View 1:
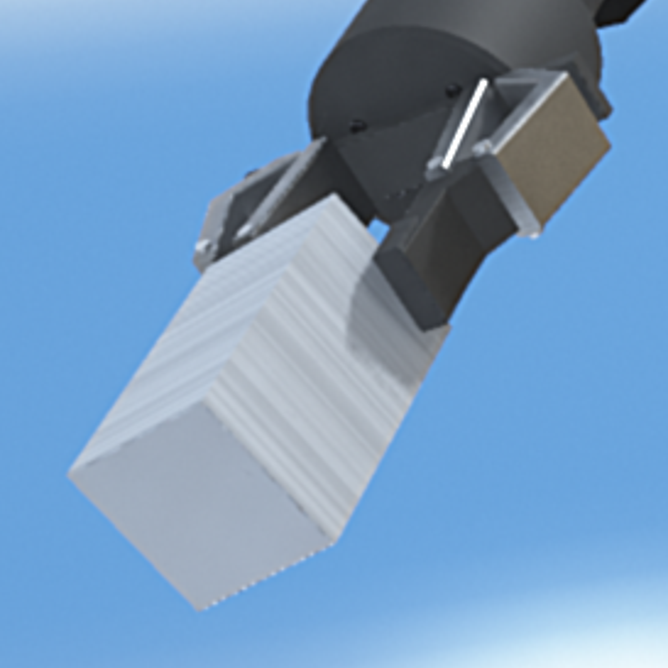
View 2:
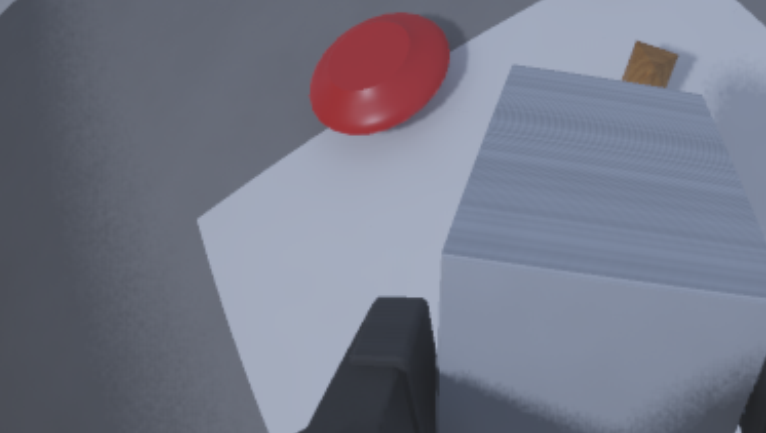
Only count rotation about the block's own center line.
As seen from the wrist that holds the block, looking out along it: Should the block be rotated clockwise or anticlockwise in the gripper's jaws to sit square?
anticlockwise
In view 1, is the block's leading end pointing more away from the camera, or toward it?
toward
